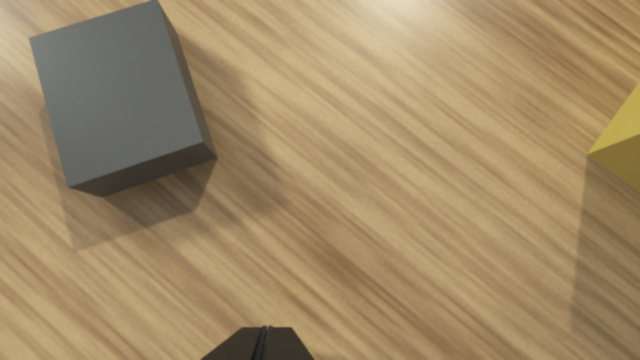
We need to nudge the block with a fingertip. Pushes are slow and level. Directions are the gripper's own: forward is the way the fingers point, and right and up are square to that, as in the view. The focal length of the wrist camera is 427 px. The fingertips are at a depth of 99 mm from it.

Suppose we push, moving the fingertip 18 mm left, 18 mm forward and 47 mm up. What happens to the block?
It slides, and turns counterclockwise by about 10° (seen from above).
